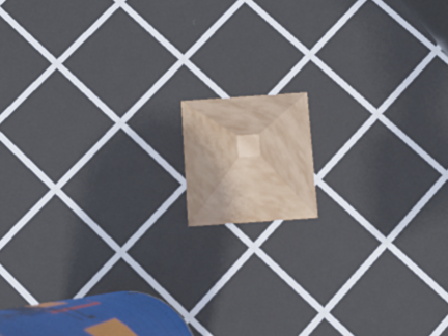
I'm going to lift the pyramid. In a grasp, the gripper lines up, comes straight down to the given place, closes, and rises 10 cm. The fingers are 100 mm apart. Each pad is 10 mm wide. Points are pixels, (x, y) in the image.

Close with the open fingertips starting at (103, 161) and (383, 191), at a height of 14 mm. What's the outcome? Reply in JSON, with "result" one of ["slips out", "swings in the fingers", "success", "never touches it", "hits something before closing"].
{"result": "slips out"}
